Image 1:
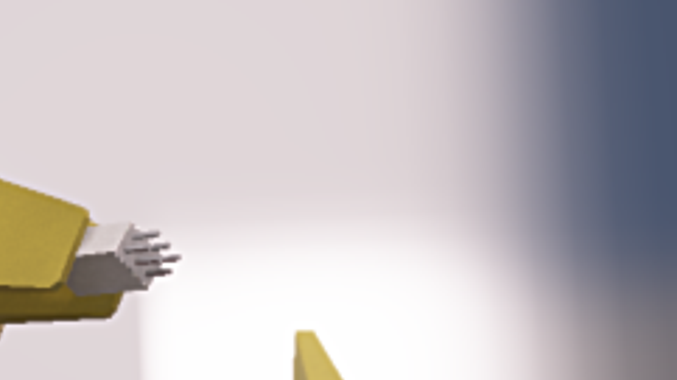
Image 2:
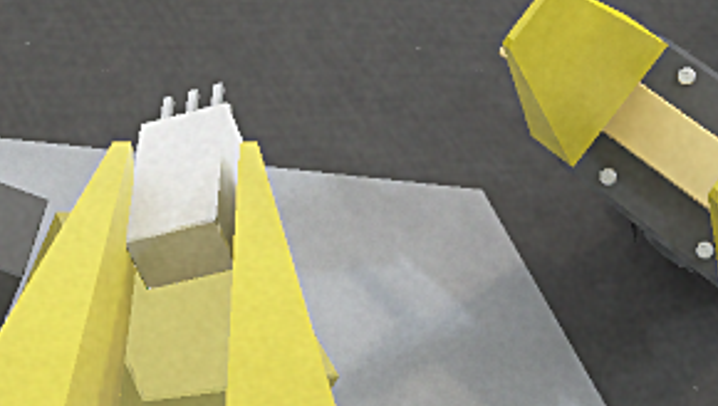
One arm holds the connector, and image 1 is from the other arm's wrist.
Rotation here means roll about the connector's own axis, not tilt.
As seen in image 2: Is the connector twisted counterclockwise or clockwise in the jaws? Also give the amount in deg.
19° counterclockwise
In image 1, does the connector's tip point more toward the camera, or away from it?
toward
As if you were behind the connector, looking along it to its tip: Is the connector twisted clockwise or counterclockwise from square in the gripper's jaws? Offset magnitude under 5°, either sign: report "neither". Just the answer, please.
counterclockwise
